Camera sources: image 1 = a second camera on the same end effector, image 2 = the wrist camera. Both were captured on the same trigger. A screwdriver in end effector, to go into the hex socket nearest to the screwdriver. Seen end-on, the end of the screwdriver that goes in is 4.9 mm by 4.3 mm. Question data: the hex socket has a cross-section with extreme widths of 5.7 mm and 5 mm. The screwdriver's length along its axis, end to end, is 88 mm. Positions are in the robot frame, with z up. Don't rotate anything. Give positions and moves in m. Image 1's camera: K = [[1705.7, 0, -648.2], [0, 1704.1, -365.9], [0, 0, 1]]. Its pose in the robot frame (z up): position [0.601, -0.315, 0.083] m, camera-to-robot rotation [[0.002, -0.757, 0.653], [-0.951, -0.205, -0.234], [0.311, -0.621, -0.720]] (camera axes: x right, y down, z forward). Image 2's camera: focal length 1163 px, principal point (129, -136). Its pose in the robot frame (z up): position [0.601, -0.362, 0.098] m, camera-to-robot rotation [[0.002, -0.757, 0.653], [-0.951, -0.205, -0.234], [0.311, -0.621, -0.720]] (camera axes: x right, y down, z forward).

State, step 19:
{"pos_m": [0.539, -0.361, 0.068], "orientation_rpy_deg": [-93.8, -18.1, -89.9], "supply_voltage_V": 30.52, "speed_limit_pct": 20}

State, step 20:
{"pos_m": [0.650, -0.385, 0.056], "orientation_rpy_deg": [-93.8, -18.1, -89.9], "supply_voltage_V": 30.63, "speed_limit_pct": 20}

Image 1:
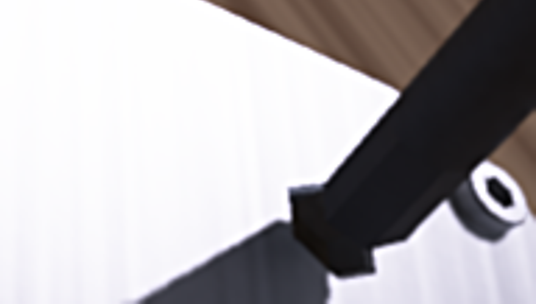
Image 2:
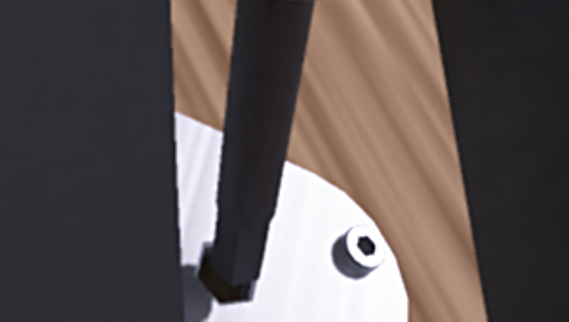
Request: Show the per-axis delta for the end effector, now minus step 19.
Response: [0.111, -0.024, -0.012]
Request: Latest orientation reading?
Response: [-93.8, -18.1, -89.9]
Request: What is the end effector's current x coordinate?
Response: 0.650
